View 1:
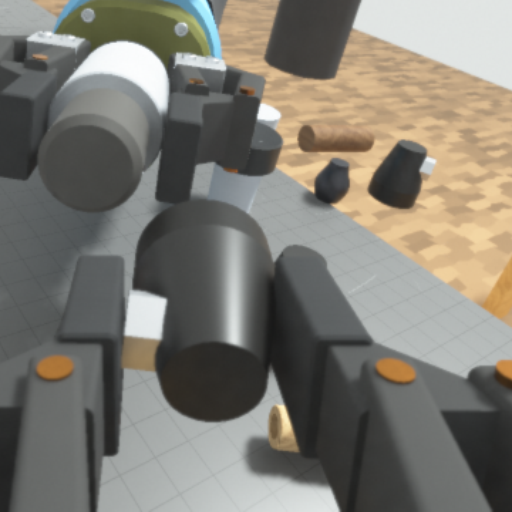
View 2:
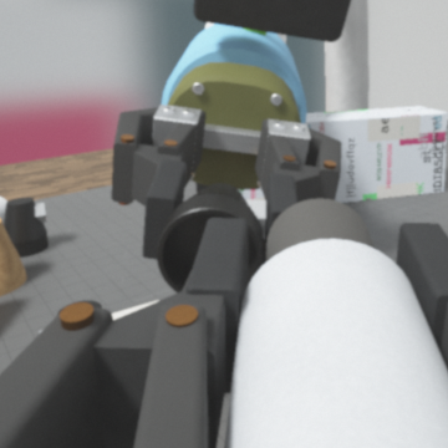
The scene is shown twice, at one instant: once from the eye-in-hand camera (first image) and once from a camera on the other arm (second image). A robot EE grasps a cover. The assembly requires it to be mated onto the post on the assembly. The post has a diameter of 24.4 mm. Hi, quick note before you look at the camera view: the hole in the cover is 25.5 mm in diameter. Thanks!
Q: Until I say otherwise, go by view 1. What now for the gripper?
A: Swing the cover's tail end 2.0 degrees left and 2.4 degrees closer to the camera, pivoting on its leading end. Shift the cover 2.78 cm left and 1.17 cm closer to the camera. Then guide it straight on.
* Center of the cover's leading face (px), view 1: (202, 257)
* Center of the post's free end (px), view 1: (88, 168)
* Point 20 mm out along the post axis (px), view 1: (72, 205)
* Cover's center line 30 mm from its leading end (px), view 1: (211, 357)
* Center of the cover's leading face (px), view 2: (209, 257)
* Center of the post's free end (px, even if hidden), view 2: (318, 242)
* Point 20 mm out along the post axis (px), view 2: (313, 206)
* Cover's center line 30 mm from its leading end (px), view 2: (219, 213)
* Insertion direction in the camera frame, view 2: [-0.01, 0.31, -0.95]
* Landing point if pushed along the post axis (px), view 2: (203, 282)
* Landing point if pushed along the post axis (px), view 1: (200, 232)
